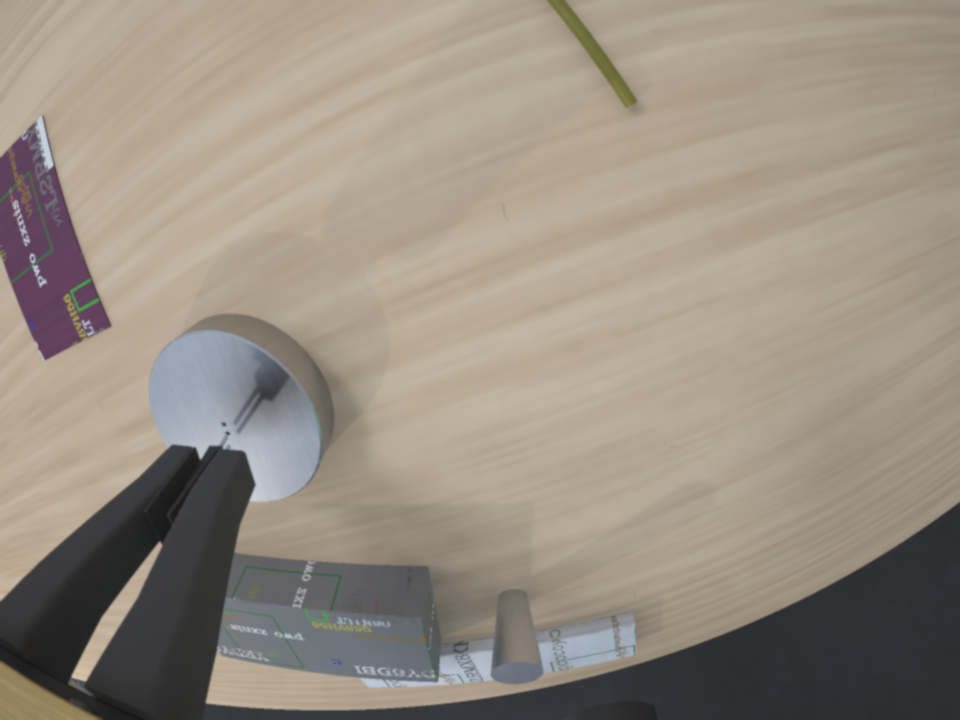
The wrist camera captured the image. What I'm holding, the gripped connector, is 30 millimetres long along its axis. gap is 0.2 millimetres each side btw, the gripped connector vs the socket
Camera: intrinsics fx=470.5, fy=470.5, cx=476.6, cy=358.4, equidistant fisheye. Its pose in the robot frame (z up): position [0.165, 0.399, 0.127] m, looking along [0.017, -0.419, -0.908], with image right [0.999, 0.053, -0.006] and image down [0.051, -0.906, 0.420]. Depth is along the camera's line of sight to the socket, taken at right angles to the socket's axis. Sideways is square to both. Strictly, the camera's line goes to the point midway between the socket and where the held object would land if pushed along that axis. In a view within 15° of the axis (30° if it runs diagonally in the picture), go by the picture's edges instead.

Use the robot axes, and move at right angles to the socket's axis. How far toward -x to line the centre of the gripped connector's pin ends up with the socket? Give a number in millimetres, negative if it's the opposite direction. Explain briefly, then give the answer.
Move to the right ≈ -2.8 mm, along [0.74, -0.68, 0.00]
Move away from the viewer ≈ -1.3 mm, along [-0.68, -0.74, 0.00]
x: -2.8 × 0.74 + -1.3 × -0.68 = -1.2 mm
=> 1.2
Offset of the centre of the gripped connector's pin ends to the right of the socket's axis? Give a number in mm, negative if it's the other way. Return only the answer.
2.8
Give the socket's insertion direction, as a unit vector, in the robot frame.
[0.00, 0.00, -1.00]
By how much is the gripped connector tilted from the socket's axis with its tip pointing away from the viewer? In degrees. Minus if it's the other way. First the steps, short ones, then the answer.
Tip at (227, 441)
10 mm back along its center line: (218, 458)
If it were straight, that would be at (214, 459)
The difference has a component of 3.1 px toward the viewer
At about 2.12 px/mm, that's 3.1 / 2.12 = 1.5 mm
Its rear end leans asin(1.5 / 10) = 9° that way, so its tip points away from the viewer
=> 9
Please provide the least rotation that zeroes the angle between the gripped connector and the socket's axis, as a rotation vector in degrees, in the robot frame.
[3, -9, 0]
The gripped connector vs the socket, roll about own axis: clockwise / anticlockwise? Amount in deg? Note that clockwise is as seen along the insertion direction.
8° clockwise
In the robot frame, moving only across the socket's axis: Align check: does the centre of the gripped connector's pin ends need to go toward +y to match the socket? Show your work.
Move to the right ≈ -2.8 mm, along [0.74, -0.68, 0.00]
Move away from the viewer ≈ -1.3 mm, along [-0.68, -0.74, 0.00]
y: -2.8 × -0.68 + -1.3 × -0.74 = 2.9 mm
=> yes
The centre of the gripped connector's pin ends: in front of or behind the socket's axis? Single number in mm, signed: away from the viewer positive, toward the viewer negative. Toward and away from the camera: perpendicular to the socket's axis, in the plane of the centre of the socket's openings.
1.3
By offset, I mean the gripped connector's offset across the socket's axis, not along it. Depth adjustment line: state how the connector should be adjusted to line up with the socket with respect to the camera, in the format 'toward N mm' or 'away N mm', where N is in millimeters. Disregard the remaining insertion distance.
toward 1.3 mm
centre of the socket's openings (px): (225, 429)
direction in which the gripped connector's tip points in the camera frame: [-0.15, -0.37, 0.92]
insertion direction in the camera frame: [0.01, -0.42, 0.91]
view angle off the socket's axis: 45°
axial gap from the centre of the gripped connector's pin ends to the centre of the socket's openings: 2.3 mm
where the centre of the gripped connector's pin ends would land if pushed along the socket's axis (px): (230, 437)
